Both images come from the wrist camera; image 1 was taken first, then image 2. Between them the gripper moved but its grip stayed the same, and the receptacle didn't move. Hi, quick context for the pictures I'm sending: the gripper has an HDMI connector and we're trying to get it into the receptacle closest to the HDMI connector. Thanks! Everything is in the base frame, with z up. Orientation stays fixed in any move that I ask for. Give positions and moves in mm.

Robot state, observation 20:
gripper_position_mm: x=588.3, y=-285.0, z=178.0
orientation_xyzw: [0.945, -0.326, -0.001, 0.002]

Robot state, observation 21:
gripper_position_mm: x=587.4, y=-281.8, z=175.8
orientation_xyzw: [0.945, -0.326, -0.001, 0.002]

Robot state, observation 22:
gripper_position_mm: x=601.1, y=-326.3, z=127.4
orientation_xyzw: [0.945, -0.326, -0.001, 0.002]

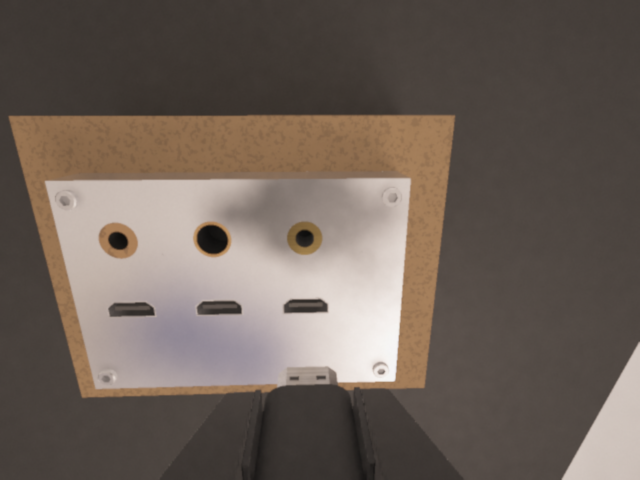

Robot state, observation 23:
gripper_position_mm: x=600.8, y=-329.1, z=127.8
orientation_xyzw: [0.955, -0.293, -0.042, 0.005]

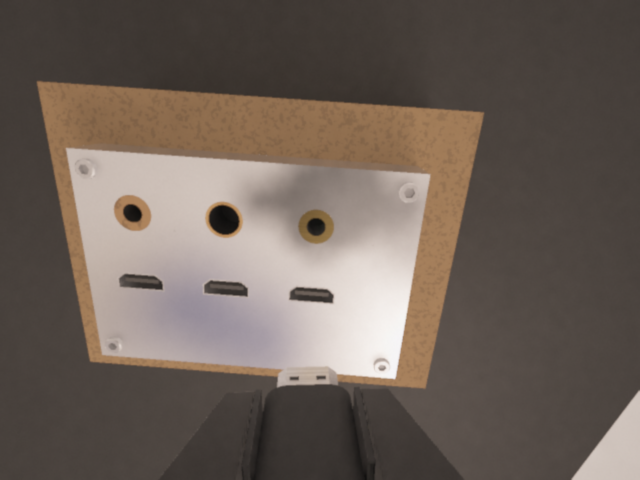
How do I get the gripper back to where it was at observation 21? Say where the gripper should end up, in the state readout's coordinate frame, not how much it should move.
x=587.4, y=-281.8, z=175.8
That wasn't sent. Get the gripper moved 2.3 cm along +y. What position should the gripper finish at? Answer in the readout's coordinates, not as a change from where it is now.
x=600.8, y=-306.1, z=127.8
